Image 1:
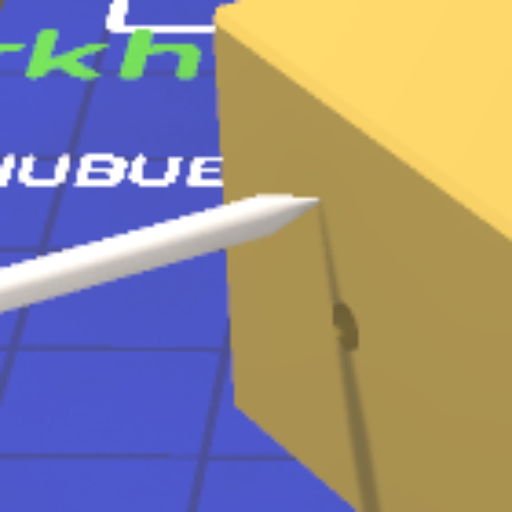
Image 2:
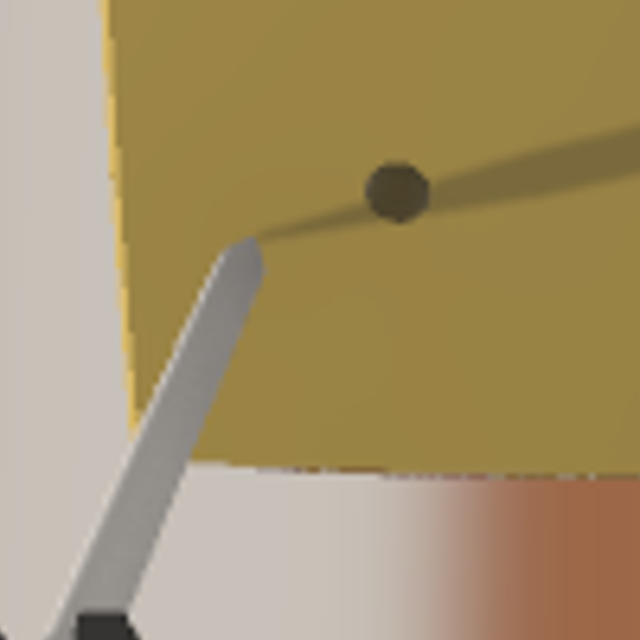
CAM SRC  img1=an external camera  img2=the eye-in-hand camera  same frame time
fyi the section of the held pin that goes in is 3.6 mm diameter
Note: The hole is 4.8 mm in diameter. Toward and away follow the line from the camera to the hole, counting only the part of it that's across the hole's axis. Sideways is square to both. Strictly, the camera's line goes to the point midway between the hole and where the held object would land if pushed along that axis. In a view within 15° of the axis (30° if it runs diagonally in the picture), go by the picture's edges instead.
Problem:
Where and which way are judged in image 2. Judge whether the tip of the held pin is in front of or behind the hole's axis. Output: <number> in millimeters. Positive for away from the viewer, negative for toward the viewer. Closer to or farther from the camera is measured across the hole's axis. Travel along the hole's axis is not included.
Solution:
8
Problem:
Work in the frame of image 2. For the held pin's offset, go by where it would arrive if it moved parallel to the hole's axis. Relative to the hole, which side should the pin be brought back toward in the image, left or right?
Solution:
Right
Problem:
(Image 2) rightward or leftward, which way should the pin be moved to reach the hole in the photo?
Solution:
rightward
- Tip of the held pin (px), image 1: (317, 200)
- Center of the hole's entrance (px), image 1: (345, 326)
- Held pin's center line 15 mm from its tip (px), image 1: (168, 242)
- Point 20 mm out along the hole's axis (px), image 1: (148, 386)
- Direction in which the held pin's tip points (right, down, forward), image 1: [0.87, -0.31, 0.38]
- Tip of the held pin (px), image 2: (252, 239)
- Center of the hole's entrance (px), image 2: (397, 192)
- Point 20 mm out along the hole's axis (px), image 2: (365, 305)
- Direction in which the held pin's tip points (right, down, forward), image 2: [0.00, -0.25, 0.97]
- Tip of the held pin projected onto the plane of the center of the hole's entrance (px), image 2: (253, 238)
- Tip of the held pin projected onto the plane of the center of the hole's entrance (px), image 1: (319, 199)
